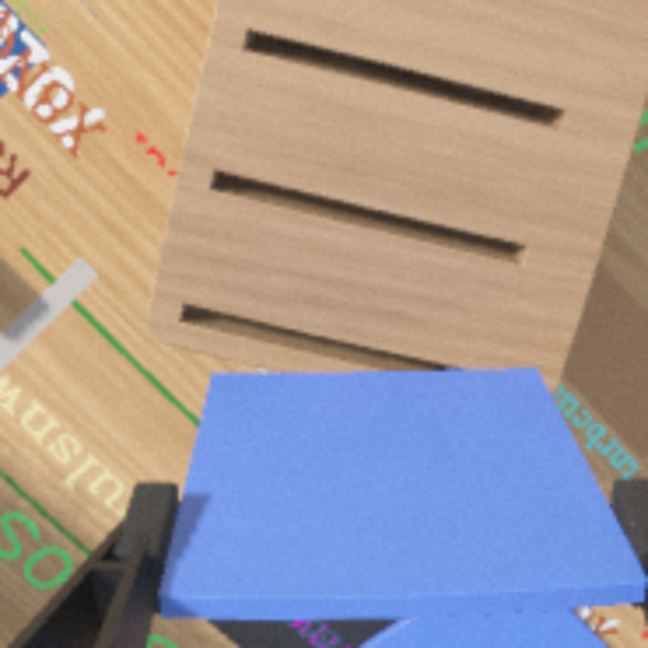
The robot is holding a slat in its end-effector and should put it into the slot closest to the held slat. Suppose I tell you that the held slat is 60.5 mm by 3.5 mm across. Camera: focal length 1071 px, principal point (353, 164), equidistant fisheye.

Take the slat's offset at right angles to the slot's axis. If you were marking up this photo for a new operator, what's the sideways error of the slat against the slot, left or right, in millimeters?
Right, 7 mm

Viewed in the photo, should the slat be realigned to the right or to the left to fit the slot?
Left

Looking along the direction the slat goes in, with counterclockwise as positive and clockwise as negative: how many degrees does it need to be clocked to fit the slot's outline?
-14°

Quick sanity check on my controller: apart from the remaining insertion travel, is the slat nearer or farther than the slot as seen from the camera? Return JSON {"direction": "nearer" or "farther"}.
{"direction": "farther"}
